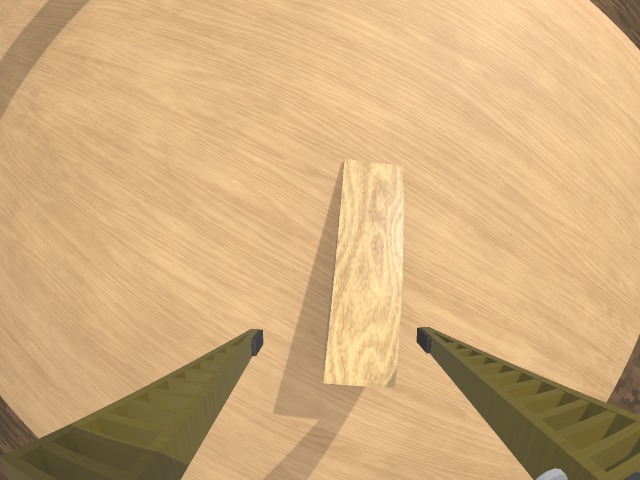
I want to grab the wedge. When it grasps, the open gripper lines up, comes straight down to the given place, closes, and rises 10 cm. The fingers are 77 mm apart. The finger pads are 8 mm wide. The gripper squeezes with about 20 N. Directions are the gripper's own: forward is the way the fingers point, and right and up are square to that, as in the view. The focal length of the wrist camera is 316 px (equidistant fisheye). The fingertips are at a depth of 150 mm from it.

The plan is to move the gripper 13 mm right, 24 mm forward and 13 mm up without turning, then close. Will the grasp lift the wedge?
Yes
